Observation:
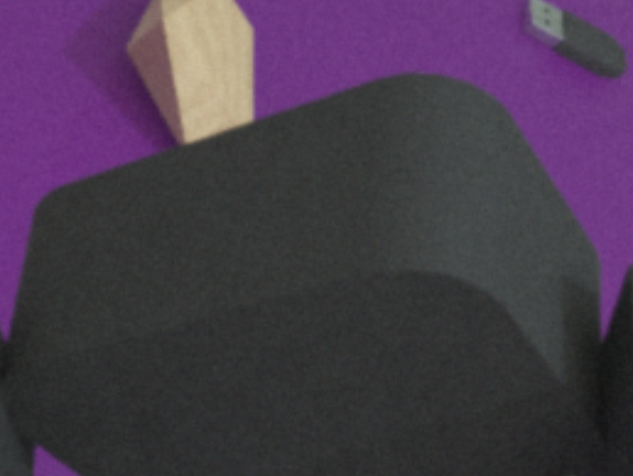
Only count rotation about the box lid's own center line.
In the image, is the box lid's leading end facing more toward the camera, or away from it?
away

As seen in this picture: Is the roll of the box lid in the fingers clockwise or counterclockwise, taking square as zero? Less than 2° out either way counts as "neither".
counterclockwise

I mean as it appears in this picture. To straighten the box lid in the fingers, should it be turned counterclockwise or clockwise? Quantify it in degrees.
30° clockwise
